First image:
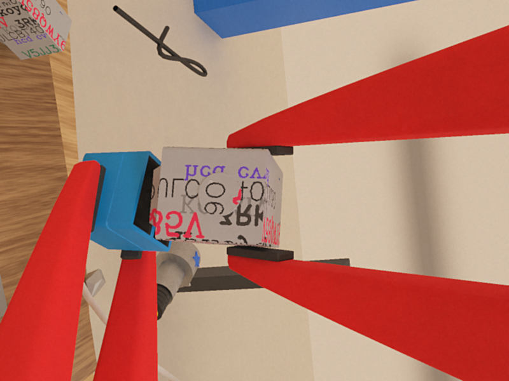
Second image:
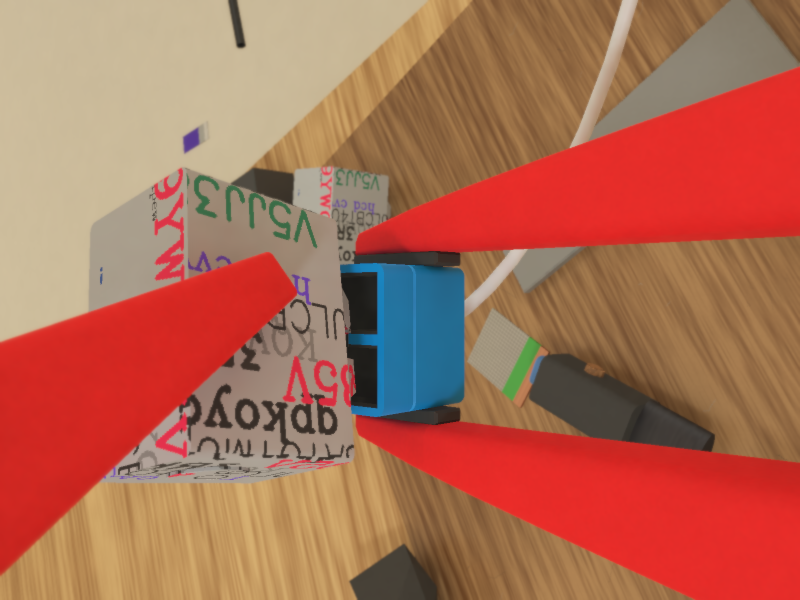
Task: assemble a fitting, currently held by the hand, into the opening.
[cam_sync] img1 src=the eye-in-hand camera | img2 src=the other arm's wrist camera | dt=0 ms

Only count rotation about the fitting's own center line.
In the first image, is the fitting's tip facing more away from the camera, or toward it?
away
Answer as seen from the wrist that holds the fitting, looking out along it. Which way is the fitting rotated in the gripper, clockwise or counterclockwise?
clockwise
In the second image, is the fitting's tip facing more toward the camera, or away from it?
away
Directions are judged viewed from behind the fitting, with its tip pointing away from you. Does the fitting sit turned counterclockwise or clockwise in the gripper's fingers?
clockwise
